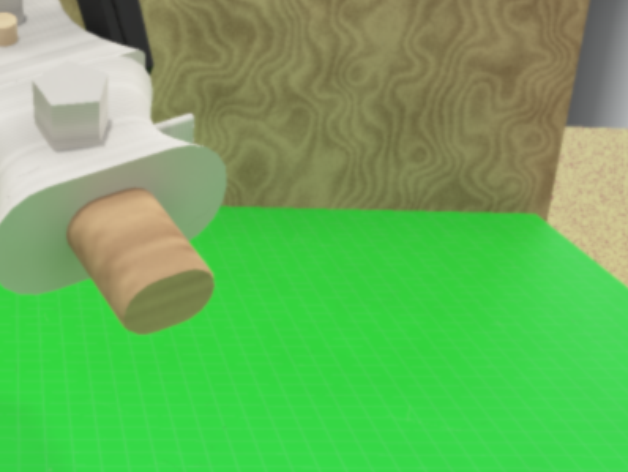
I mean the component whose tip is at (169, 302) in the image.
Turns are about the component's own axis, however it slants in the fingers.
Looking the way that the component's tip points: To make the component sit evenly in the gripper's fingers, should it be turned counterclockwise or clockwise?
Clockwise
